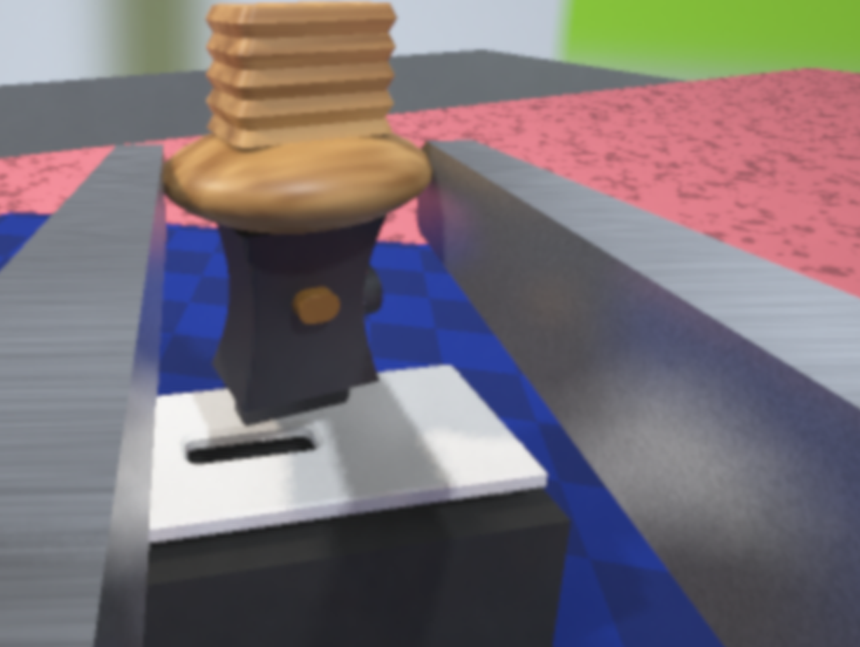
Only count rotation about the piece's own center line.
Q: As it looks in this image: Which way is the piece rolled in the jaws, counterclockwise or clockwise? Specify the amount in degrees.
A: 17 degrees counterclockwise

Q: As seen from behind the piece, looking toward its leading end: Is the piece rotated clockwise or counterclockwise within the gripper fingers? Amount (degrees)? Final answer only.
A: 17 degrees counterclockwise

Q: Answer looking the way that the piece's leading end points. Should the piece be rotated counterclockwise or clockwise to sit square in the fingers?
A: clockwise
